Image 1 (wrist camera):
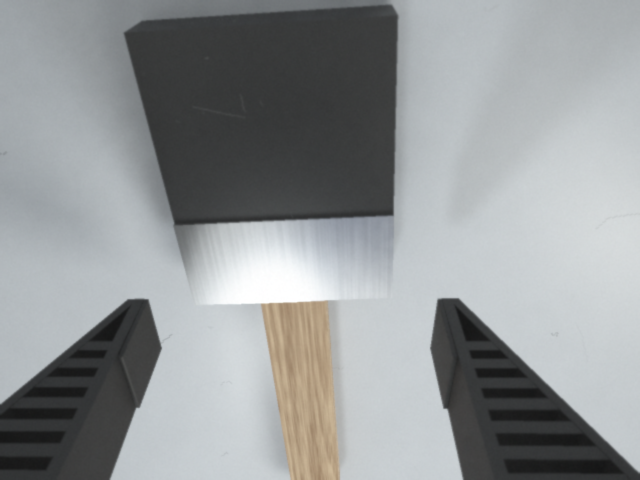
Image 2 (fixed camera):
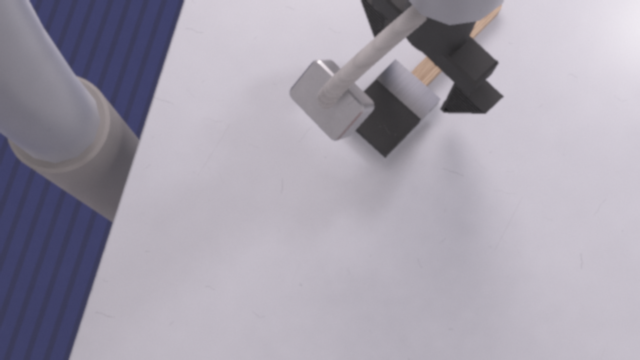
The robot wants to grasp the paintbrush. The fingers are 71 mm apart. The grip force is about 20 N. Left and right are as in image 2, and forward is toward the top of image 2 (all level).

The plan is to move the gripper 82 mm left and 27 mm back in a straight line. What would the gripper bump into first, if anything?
Nothing
